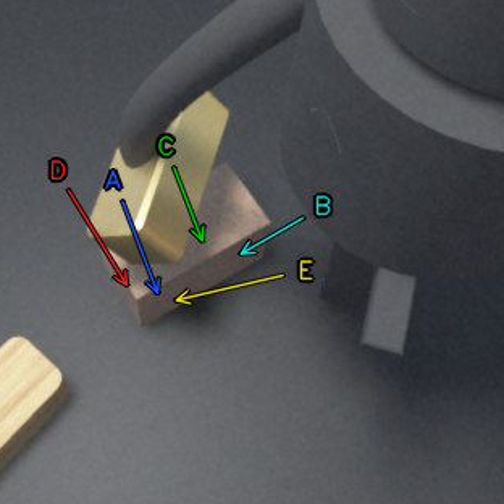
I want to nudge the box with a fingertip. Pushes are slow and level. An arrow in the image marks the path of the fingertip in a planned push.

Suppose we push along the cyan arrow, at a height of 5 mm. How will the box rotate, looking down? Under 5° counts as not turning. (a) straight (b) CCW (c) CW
c
